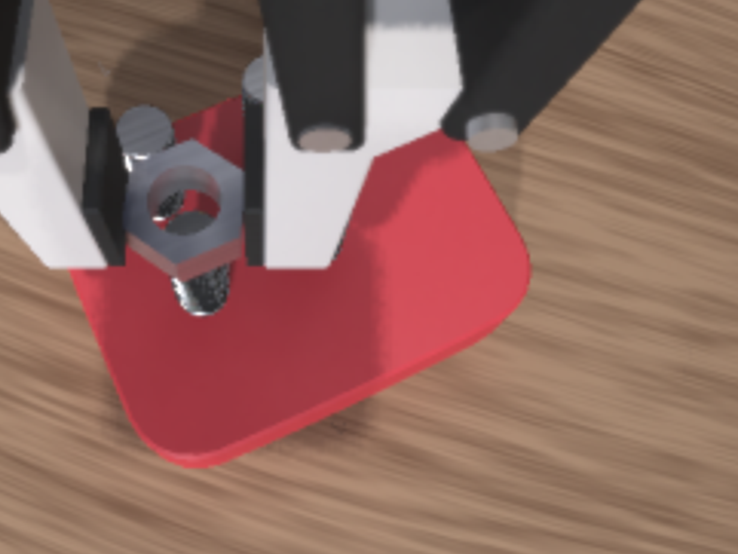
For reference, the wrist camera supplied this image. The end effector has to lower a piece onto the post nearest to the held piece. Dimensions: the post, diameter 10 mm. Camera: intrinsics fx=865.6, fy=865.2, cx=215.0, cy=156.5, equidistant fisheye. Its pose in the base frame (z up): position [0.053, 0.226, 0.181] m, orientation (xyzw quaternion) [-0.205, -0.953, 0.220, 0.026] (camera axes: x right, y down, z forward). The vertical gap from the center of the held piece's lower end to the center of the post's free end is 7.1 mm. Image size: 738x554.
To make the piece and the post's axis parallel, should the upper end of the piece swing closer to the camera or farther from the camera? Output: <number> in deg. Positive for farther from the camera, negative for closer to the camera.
0

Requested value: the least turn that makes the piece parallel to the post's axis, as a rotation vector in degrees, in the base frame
[0, 0, 0]

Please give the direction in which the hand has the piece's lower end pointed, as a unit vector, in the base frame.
[0.00, 0.00, -1.00]
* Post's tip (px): (192, 239)
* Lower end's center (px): (188, 222)
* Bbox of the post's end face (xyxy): [161, 209, 224, 269]
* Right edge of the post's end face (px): (223, 233)
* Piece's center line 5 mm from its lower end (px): (186, 209)
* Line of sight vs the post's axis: 20 degrees
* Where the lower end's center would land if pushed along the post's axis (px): (192, 239)
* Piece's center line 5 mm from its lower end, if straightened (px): (186, 209)
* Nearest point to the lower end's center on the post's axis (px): (189, 222)
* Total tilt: 0 degrees
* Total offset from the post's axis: 0 mm
